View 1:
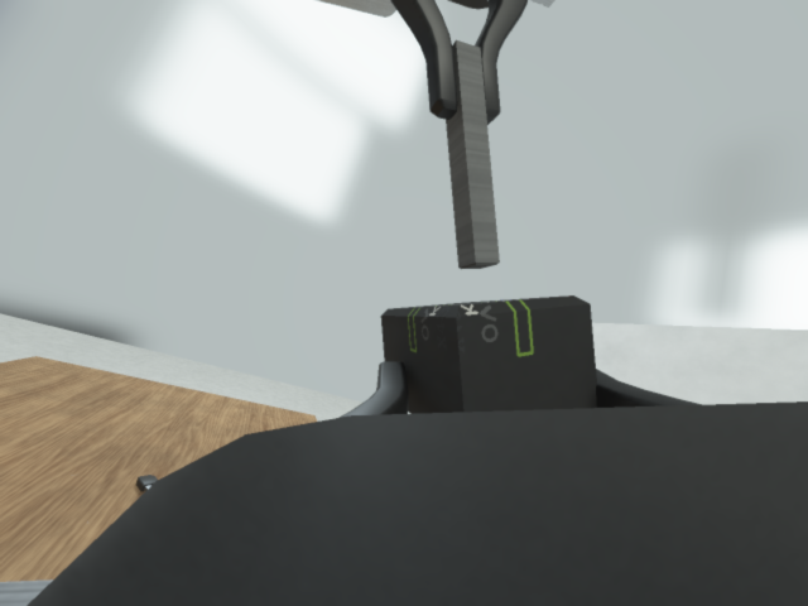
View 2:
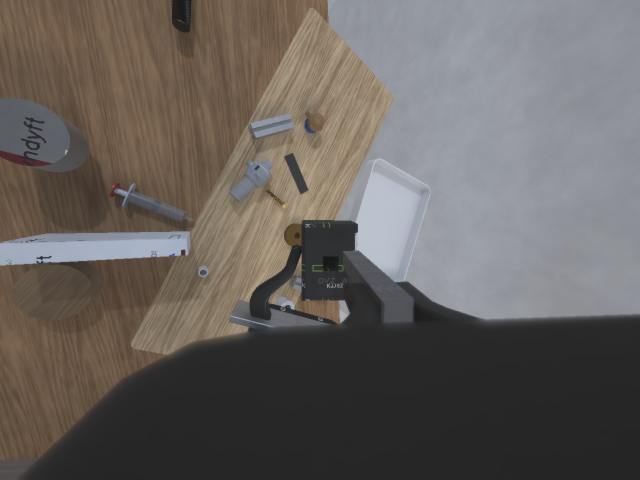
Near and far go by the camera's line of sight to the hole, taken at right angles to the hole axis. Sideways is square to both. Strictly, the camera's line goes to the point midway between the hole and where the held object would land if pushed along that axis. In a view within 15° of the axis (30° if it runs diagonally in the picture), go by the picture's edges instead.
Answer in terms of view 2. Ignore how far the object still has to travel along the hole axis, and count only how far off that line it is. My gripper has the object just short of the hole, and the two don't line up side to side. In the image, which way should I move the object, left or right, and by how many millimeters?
Left, 12.1 mm
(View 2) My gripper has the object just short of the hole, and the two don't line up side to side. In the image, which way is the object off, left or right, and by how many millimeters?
Right, 12.1 mm
